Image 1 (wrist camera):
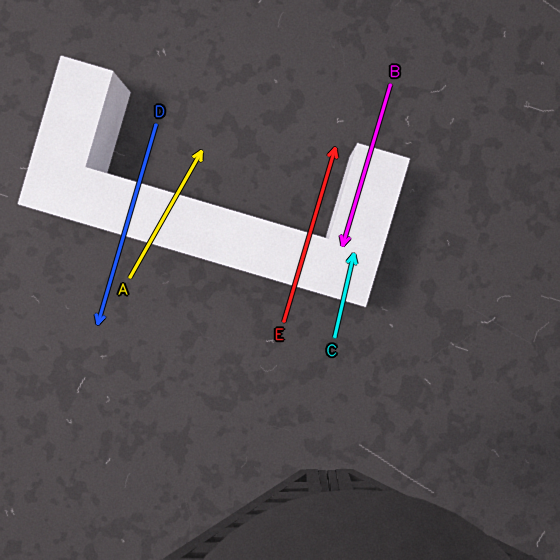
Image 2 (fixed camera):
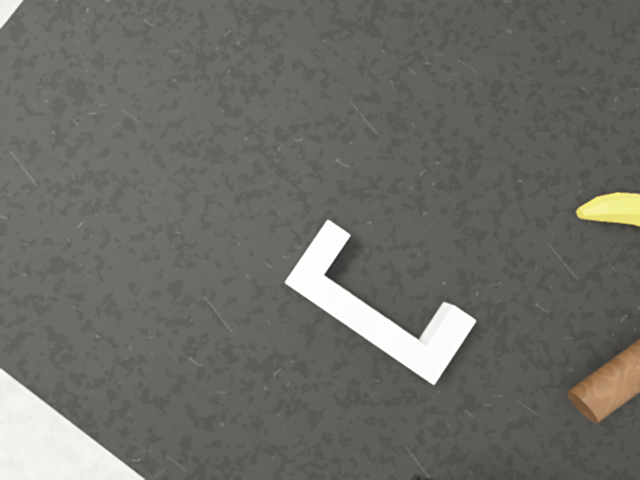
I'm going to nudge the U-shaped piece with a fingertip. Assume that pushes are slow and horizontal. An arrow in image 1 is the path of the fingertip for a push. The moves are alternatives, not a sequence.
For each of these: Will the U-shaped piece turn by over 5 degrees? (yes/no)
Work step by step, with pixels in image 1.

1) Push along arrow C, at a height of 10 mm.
Center of mass: (211, 206)
Path: (334, 336) to (353, 254)
Looking along the push, its line passes 68 mm right of the center of mass.
Pushing on the right turns it counterclockwise.
Answer: yes

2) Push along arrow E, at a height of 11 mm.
Center of mass: (211, 206)
Path: (283, 321) to (335, 148)
Looking along the push, its line passes 46 mm right of the center of mass.
Pushing on the right turns it counterclockwise.
Answer: yes

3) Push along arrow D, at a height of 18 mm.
Center of mass: (211, 206)
Path: (155, 124) to (97, 323)
Looking along the push, its line passes 33 mm right of the center of mass.
Pushing on the right turns it counterclockwise.
Answer: yes
